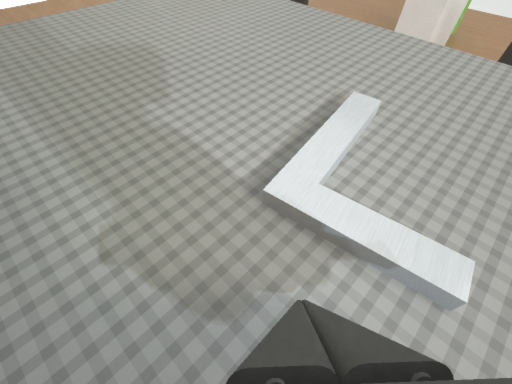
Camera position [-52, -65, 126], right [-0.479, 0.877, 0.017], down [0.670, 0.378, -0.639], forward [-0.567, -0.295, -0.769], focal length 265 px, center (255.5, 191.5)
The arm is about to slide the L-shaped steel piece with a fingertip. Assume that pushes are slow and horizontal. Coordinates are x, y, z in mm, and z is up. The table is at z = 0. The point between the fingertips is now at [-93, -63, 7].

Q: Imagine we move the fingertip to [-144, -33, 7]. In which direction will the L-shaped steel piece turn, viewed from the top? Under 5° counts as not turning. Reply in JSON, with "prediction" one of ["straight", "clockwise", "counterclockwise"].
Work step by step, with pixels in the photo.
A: The push goes from [301, 304] to [393, 243].
In the photo, it goes mostly right.
The center of mass is at [344, 174].
The push's line passes below the center of mass.
Pushing right, below the center of mass, turns it counterclockwise.
Answer: {"prediction": "counterclockwise"}

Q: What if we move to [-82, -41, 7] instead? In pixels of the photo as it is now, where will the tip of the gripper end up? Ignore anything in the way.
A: [343, 360]

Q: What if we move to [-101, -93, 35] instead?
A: [248, 227]

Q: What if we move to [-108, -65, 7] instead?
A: [309, 273]
